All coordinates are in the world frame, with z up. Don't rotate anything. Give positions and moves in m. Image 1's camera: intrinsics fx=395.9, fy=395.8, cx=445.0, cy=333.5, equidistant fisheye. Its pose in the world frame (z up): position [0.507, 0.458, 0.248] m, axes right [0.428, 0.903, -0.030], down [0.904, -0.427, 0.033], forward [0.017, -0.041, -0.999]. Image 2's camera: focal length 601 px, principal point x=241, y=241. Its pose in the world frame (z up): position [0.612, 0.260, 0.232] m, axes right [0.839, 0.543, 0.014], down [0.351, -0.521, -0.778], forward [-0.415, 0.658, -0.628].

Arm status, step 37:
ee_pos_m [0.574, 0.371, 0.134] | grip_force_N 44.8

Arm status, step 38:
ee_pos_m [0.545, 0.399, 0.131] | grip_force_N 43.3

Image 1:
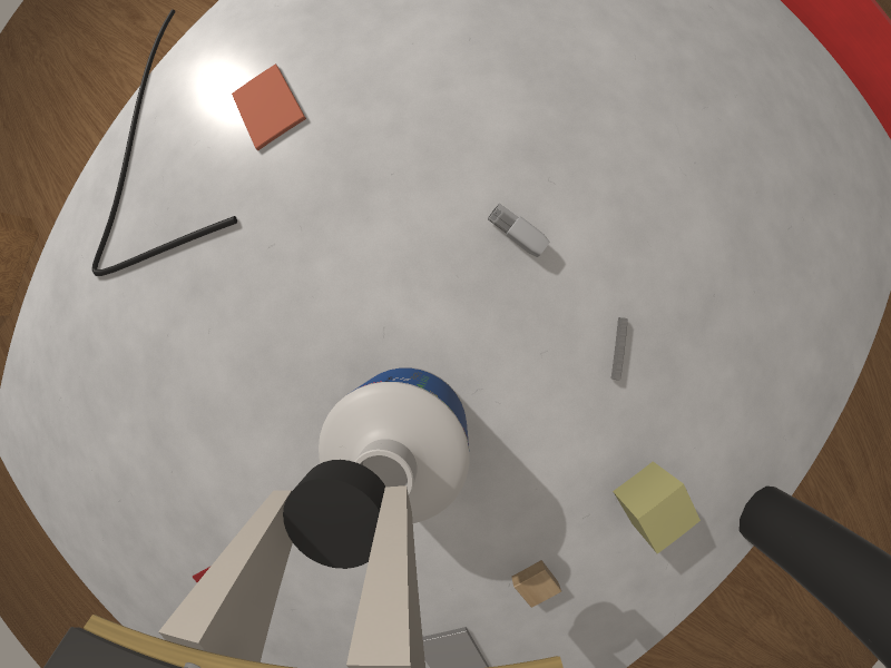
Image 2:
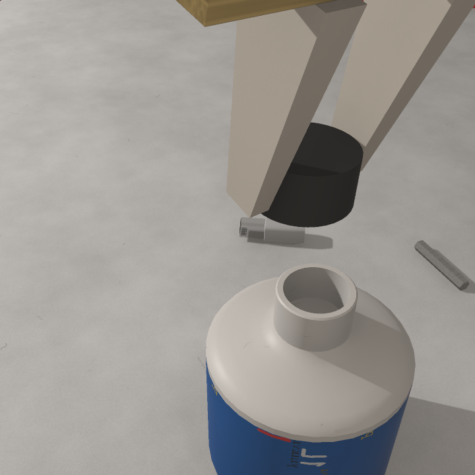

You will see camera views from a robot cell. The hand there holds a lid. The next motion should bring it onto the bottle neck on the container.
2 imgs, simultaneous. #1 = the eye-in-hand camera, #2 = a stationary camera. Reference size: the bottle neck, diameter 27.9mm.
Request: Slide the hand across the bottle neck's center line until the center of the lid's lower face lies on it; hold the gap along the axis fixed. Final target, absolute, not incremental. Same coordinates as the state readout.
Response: [0.553, 0.401, 0.131]
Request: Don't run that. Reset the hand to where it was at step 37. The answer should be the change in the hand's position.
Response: [0.029, -0.028, 0.003]
